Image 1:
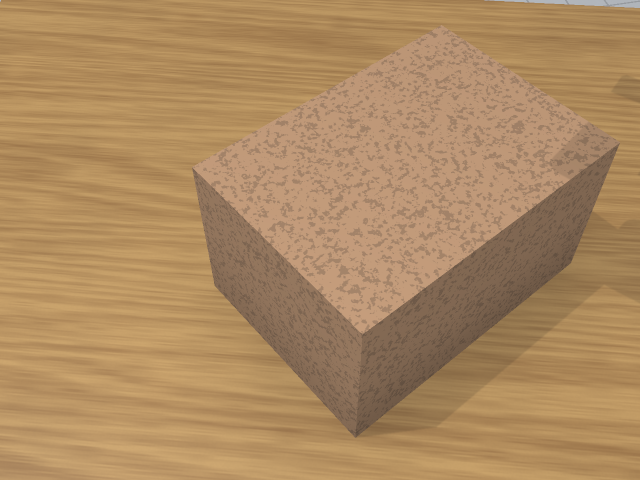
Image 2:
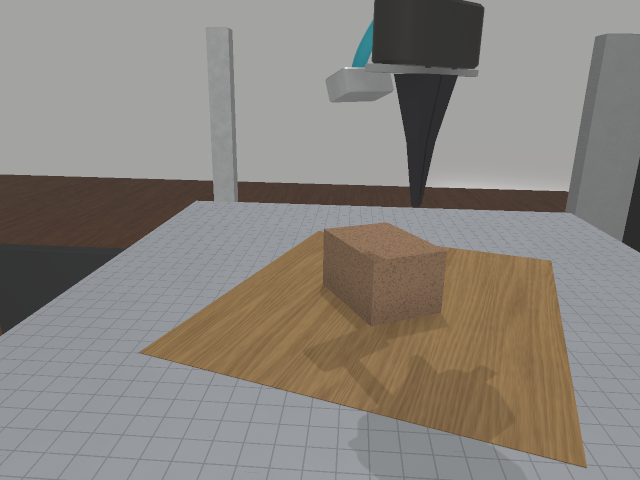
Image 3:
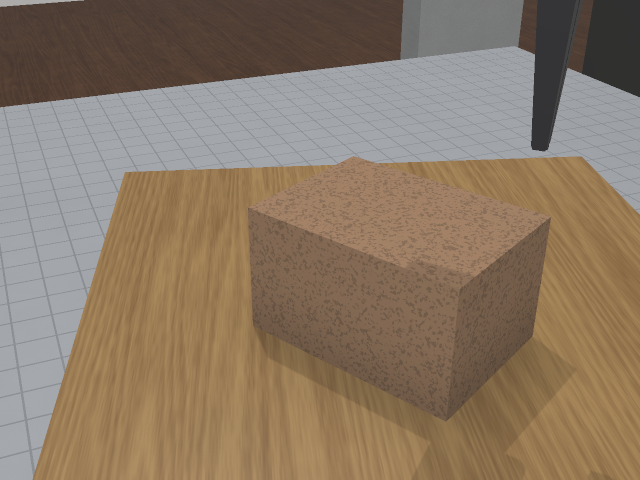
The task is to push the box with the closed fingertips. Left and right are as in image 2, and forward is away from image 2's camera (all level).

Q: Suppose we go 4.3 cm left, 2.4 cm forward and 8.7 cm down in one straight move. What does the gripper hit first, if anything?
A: The box
